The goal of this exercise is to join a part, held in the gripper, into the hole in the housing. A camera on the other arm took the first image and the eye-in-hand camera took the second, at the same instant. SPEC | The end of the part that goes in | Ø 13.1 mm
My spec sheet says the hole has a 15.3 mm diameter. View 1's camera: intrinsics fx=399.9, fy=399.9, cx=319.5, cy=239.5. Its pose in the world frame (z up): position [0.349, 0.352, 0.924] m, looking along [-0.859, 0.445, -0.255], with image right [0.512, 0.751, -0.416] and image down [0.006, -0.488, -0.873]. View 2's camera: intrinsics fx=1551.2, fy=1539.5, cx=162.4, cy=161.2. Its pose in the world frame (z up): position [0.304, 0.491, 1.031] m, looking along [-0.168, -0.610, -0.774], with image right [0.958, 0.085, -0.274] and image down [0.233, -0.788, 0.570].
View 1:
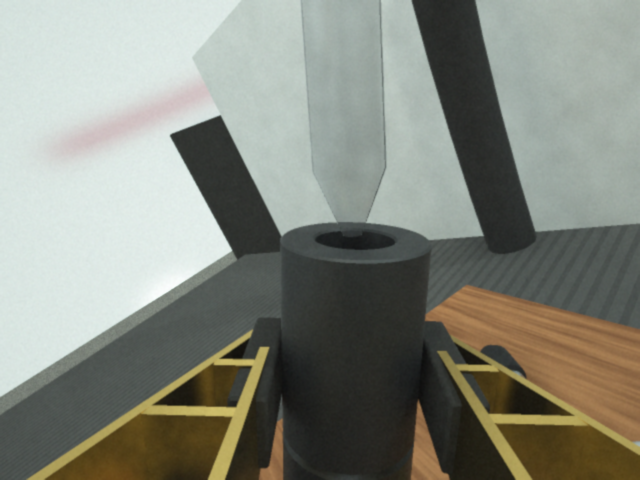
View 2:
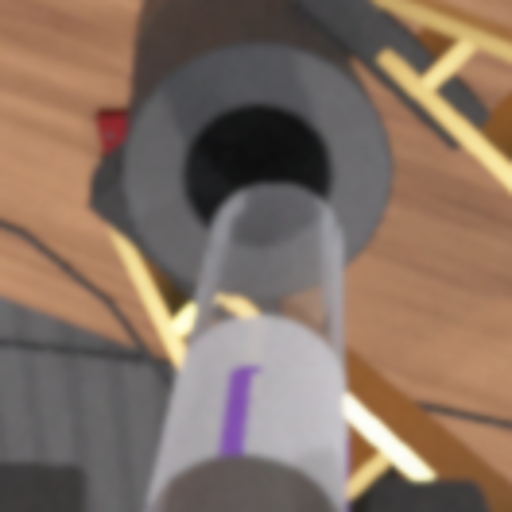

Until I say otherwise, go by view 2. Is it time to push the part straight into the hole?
Not yet. Swing the part's back end 6° right, pivoting on its tip. Move the part 2 mm left and 4 mm toward the camera. Then guide it straight in.
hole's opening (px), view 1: [354, 237]
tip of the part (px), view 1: [352, 235]
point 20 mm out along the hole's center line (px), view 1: [358, 129]
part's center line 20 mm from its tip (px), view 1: [346, 120]
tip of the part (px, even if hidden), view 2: [279, 208]
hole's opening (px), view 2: [257, 175]
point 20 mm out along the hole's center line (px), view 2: [269, 237]
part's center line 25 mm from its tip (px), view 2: [270, 297]
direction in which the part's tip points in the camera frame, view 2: [0.10, -0.29, 0.95]
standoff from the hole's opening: 2 mm
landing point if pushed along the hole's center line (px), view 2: [278, 204]
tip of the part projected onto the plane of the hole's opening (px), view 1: [352, 243]
